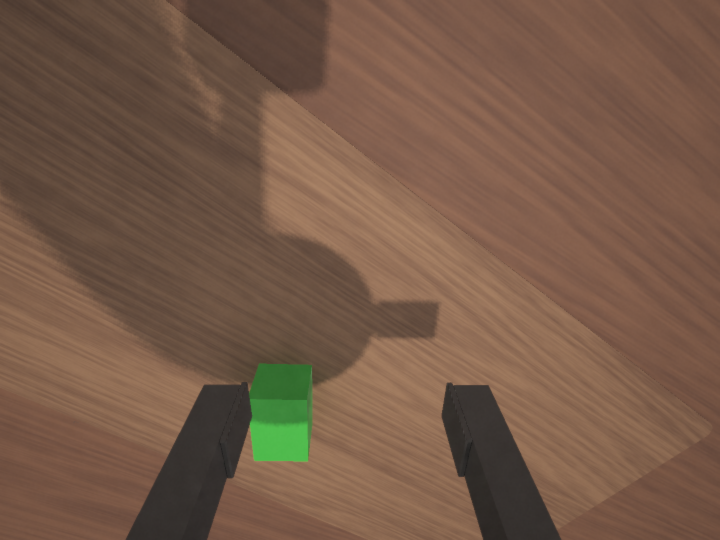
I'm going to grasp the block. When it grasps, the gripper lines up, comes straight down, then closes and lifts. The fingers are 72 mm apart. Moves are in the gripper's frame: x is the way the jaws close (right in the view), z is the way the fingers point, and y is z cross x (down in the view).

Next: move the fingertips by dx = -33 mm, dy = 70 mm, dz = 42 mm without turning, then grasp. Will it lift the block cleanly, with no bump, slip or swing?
Yes

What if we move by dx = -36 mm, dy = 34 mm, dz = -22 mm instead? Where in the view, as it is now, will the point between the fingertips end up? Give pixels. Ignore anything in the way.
(245, 515)

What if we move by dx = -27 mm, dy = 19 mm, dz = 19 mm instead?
(285, 398)
